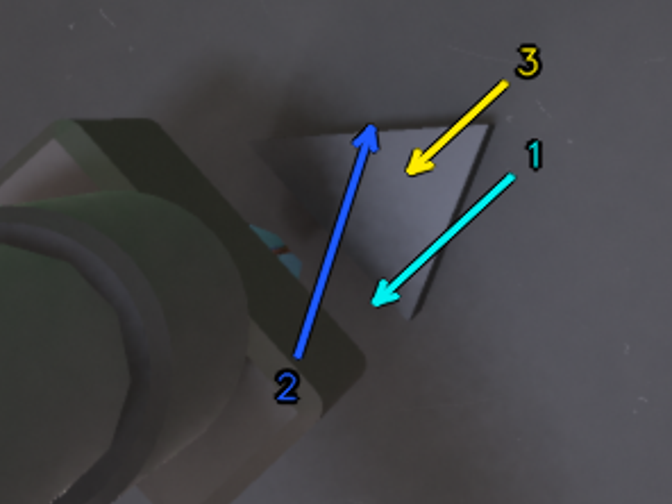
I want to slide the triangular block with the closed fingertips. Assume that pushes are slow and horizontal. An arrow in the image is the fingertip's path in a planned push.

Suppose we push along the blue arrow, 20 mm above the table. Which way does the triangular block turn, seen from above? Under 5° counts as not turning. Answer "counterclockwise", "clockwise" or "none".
clockwise

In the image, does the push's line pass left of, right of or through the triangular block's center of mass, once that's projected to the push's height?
Left of it

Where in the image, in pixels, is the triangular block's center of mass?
[388, 192]

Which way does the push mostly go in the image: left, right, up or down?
up

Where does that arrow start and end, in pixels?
From [297, 355] to [370, 128]
